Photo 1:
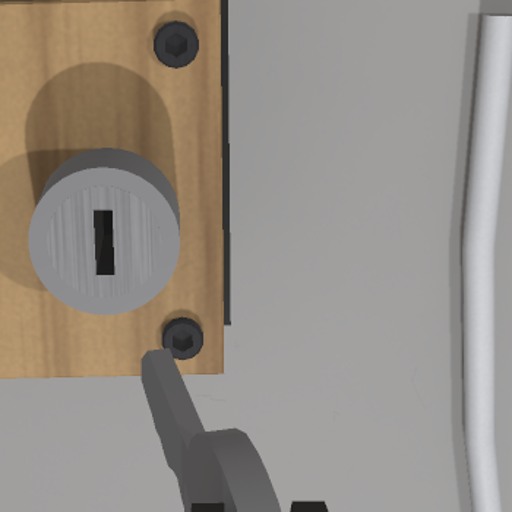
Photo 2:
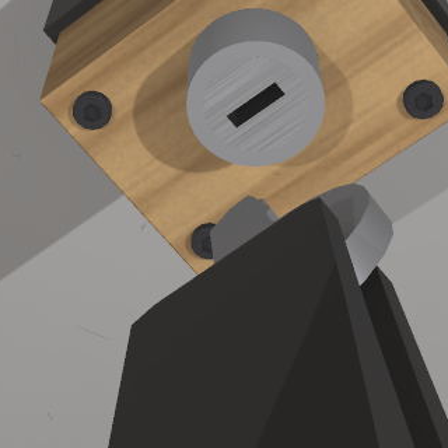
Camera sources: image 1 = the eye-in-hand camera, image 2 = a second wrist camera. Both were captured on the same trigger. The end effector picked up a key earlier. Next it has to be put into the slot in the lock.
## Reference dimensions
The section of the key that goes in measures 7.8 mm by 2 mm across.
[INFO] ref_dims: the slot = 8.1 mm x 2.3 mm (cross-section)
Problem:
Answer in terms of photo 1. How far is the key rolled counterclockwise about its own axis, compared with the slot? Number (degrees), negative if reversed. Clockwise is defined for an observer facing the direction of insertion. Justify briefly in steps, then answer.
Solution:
Across its leading end, its midline runs from (141, 369) to (162, 367)
Matched to the slot, that would run from (141, 369) to (162, 367)
So it's rolled about 0°
So: 0
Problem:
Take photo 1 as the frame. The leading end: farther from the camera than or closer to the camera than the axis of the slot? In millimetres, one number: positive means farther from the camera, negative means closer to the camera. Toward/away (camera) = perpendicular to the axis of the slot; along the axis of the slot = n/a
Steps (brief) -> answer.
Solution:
Photo 1: leading end at (151, 368), slot at (104, 242)
Photo 2: leading end at (244, 209), slot at (255, 105)
Let g be the gap along the axis, d the offset away from photo 1's camera, and s the offset to the right in photo 1
s ≈ 6.5 mm
In photo 1 it looks 10.8 mm out along the axis: 0.26 g + 0.96 d - 0.07 s = 10.8
In photo 2 it looks 10.7 mm out along the axis: 0.42 g - 0.39 d - 0.82 s = 10.7
Solving: g = 39.2 mm, d = 1.1 mm
So: +1.1
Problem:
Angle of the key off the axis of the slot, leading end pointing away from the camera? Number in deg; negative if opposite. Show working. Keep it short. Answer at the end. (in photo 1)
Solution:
Leading end at (151, 368)
20 mm back along its center line: (203, 496)
If it were straight, that would be at (148, 454)
The difference has a component of 40.7 px farther from the camera
At about 11.2 px/mm, that's 40.7 / 11.2 = 3.6 mm
Its tail end leans asin(3.6 / 20) = 10° that way, so its leading end points closer to the camera
So: -10
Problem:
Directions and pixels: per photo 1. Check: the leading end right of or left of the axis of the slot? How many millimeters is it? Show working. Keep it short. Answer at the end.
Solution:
Leading end at (151, 368), slot at (104, 242)
Gap along the axis ≈ 38.9 mm
Pushed straight in, it lands at (156, 257)
Its miss has a component of 53.6 px right
Scale that way ≈ 8.27 px/mm
Offset = 53.6 / 8.27 = 6.5 mm
So: 6.5 mm right
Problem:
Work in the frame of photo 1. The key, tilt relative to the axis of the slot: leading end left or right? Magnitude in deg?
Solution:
14° left
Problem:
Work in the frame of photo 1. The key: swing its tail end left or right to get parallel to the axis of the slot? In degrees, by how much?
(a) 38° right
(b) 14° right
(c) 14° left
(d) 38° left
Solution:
c
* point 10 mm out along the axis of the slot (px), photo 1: (99, 265)
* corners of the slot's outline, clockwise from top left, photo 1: (93, 210), (112, 209), (114, 274), (96, 275)
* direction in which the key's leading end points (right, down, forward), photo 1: [-0.22, -0.54, 0.82]
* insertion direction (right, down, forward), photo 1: [0.01, -0.36, 0.93]
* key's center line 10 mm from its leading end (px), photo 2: (250, 231)
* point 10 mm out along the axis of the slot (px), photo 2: (257, 138)
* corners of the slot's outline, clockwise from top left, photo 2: (226, 115), (275, 81), (285, 94), (236, 128)
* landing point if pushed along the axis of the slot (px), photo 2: (239, 62)
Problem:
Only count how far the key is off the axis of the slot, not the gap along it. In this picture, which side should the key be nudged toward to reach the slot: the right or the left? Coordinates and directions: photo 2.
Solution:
It should be nudged toward the right.
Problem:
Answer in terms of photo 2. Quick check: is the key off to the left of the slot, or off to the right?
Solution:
It's off to the left.
